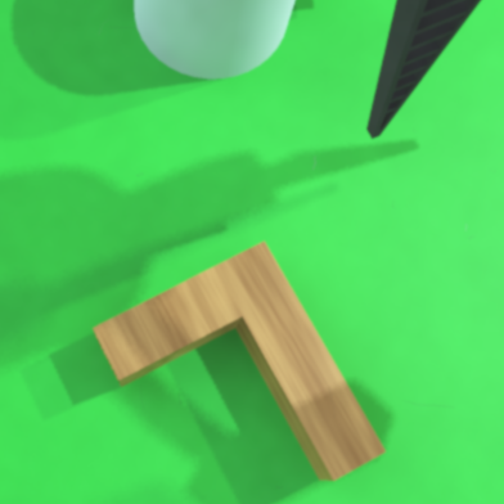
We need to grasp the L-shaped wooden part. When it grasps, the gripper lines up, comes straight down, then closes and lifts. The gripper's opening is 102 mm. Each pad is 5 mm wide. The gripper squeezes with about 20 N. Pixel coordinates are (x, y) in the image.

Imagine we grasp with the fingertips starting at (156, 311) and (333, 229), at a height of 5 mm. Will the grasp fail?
Yes.
